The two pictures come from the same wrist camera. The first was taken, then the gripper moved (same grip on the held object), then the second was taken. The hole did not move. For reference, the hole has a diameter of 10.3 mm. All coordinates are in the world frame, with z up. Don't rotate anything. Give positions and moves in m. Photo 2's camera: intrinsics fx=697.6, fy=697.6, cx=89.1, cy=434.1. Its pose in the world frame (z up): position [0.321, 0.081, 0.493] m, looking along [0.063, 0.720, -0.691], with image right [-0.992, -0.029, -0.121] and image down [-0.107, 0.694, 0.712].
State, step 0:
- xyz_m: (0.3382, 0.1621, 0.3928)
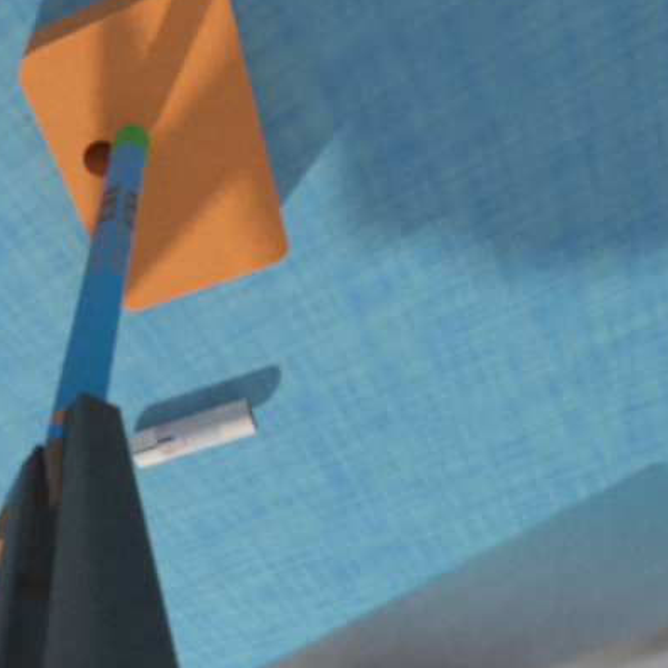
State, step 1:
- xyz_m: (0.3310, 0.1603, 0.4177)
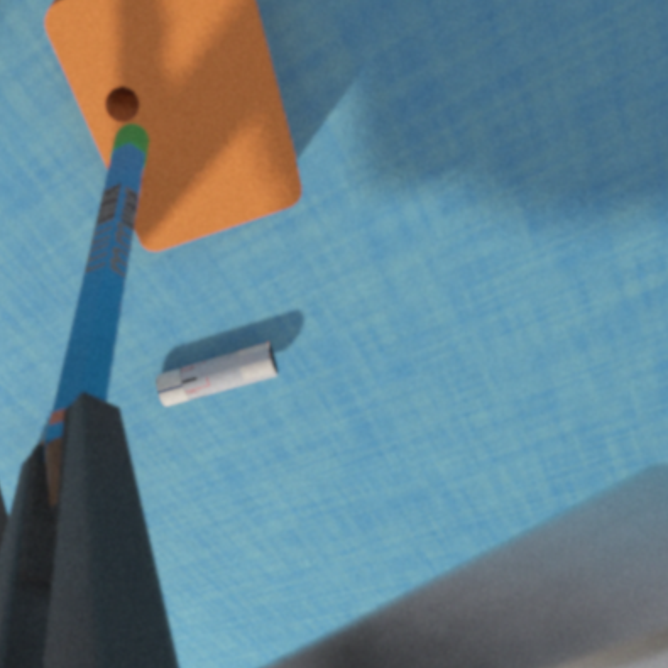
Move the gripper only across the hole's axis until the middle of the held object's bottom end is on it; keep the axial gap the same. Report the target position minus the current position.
(0.0050, 0.0015, 0.0000)
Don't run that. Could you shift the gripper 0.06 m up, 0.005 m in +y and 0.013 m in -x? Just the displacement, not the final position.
(-0.0130, 0.0050, 0.0600)
